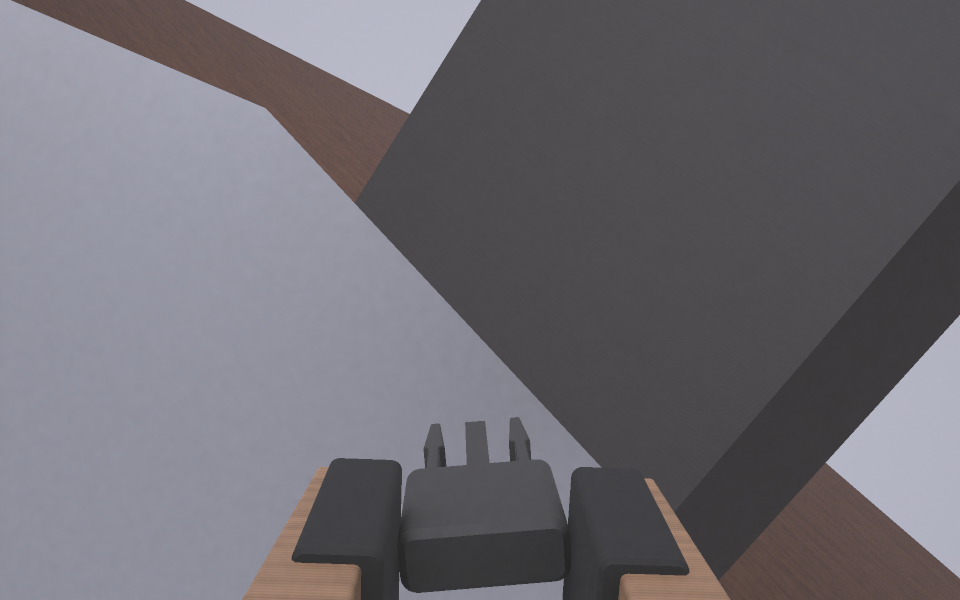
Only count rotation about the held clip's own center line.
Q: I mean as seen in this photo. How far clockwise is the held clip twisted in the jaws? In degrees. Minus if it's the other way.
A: -7
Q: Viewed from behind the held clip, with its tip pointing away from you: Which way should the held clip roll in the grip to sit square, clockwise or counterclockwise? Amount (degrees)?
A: clockwise, 7°
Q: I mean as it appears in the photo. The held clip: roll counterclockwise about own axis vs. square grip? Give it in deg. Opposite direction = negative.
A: 7
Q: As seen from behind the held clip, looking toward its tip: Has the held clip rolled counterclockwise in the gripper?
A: yes
